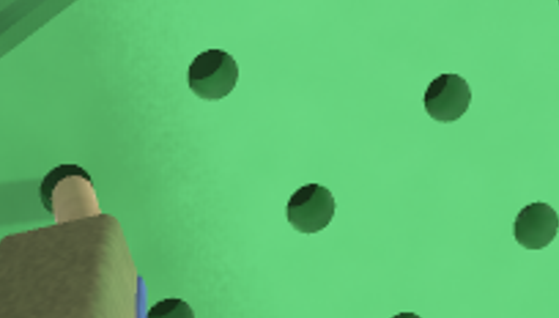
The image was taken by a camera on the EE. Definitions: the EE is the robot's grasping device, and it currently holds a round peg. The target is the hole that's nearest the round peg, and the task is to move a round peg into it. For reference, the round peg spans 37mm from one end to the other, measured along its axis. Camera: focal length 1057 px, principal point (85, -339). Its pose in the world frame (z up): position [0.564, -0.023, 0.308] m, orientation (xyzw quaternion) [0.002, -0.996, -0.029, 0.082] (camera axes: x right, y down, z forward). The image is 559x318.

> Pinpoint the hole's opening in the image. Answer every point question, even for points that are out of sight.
(66, 190)

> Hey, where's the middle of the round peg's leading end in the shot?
(72, 197)

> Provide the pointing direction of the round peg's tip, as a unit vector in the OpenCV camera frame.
[-0.12, 0.09, 0.99]

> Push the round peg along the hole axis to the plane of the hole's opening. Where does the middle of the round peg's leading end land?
(72, 195)

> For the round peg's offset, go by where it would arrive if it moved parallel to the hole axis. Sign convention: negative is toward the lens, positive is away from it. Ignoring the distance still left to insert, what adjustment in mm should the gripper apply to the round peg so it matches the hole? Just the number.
-0.7

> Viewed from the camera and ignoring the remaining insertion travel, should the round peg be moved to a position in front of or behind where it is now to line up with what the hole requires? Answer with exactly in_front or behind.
in_front

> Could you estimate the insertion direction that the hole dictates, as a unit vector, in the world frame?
[0.00, 0.00, -1.00]

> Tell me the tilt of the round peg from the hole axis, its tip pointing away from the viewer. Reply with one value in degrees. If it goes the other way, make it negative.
9

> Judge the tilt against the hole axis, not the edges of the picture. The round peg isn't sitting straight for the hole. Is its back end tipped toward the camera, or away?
Toward

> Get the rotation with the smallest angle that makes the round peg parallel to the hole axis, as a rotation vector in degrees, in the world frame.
[-8, -2, 0]

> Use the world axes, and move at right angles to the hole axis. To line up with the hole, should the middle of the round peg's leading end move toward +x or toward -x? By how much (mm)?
0.6 mm +x
